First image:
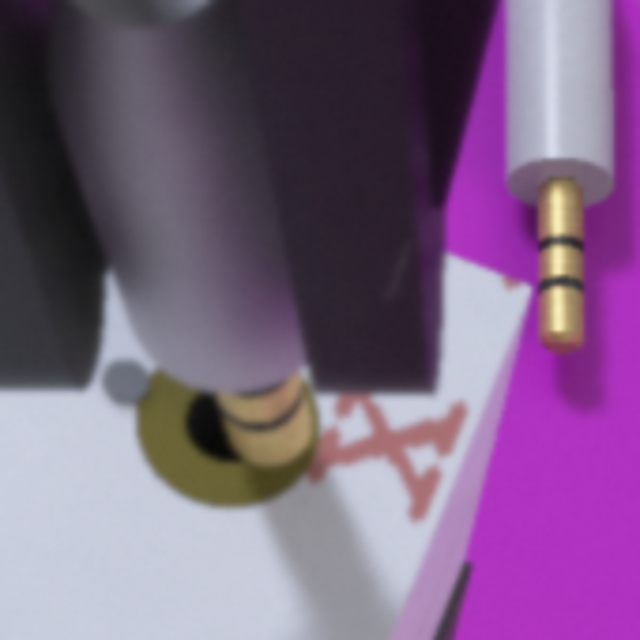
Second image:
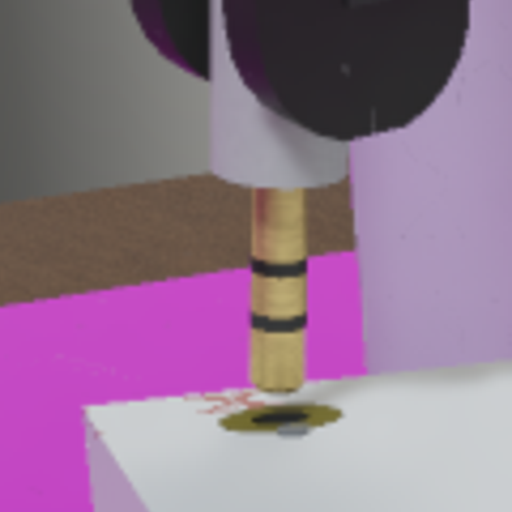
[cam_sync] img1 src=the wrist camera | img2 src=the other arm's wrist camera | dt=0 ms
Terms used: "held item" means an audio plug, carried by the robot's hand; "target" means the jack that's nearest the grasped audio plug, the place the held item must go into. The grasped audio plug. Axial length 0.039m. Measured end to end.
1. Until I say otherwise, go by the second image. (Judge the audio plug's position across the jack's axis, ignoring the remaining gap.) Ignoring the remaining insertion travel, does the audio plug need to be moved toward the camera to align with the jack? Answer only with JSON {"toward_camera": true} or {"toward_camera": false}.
{"toward_camera": true}
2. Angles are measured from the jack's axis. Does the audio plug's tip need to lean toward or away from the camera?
It needs to lean toward the camera.
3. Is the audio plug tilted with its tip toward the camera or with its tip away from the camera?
It's tilted 6° with its tip away from the camera.
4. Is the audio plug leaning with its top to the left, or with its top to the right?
Top to the right
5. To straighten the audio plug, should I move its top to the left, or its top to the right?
Top to the left
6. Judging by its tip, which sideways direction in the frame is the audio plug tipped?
Left
